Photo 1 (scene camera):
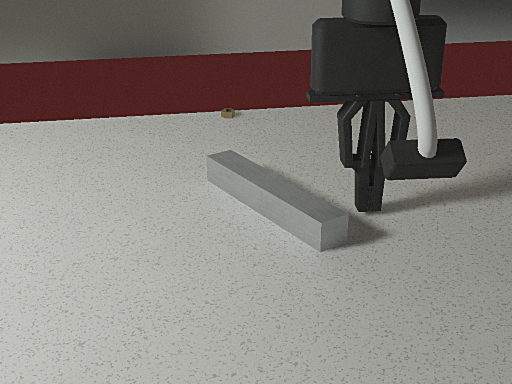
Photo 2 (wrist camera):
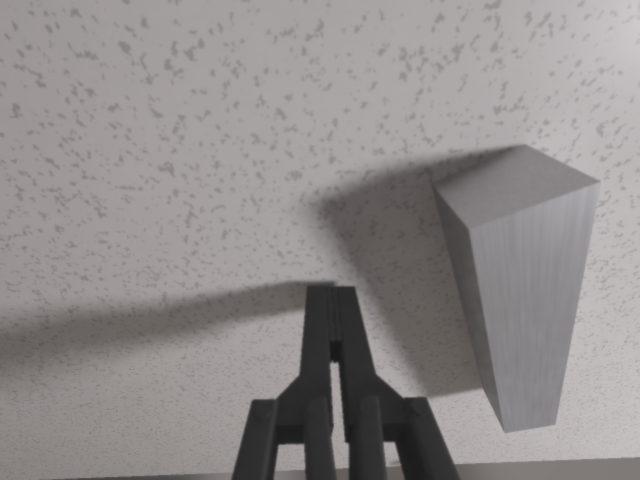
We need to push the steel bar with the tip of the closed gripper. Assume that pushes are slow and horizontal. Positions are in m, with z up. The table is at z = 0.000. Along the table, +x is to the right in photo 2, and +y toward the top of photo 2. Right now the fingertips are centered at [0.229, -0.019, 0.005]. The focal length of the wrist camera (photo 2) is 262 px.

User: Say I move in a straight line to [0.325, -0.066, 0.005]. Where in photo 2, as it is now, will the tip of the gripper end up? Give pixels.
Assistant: [494, 349]

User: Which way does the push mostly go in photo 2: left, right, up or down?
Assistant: right

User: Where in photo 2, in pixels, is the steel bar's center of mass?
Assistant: [511, 338]

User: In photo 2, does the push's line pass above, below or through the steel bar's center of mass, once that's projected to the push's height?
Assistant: Below it

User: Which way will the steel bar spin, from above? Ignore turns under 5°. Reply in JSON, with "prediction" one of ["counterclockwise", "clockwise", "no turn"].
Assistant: {"prediction": "counterclockwise"}
